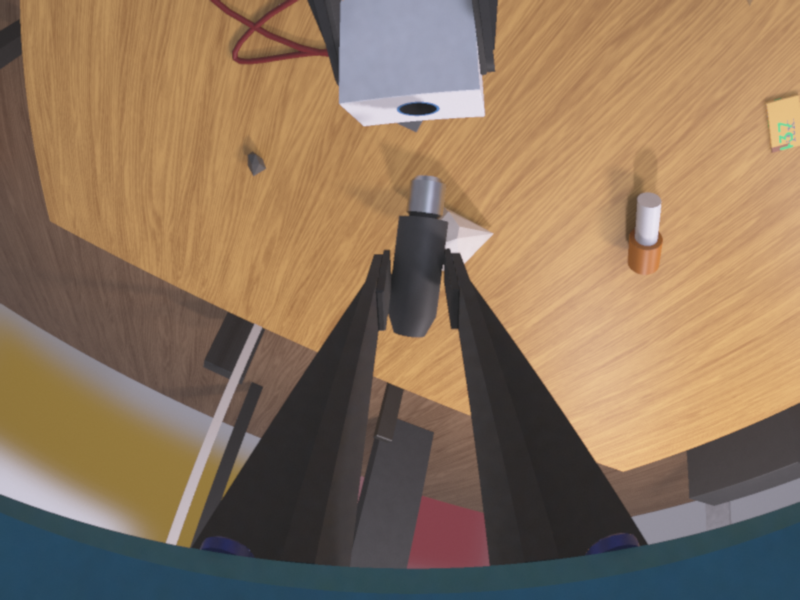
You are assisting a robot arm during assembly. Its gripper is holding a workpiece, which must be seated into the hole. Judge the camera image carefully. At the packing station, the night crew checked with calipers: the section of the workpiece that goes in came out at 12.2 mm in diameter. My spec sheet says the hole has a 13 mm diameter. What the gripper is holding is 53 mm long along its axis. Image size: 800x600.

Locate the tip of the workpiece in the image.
[428, 178]

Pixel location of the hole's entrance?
[418, 109]

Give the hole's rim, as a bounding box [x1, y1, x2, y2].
[399, 102, 437, 115]

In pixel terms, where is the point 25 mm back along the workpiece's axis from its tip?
[419, 251]

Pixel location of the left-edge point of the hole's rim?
[399, 109]

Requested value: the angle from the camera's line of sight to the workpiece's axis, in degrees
80

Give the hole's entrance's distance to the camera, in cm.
15.7 cm

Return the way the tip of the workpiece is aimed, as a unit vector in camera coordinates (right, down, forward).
[0.12, -0.99, -0.12]

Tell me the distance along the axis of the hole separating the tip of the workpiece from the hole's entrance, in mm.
24.4

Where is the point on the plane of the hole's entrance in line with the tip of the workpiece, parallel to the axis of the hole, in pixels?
[426, 110]

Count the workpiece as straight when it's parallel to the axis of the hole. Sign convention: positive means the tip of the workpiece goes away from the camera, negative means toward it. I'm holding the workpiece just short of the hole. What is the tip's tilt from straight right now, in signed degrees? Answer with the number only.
-2

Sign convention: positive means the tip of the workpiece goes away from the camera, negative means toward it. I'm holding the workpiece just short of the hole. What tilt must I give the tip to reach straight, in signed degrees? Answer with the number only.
2

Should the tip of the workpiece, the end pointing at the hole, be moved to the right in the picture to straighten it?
No

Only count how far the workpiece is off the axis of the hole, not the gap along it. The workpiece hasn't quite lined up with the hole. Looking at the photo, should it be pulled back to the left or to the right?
It should be pulled back to the left.

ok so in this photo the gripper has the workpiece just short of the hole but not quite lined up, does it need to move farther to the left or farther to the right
farther to the left

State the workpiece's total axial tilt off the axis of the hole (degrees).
8
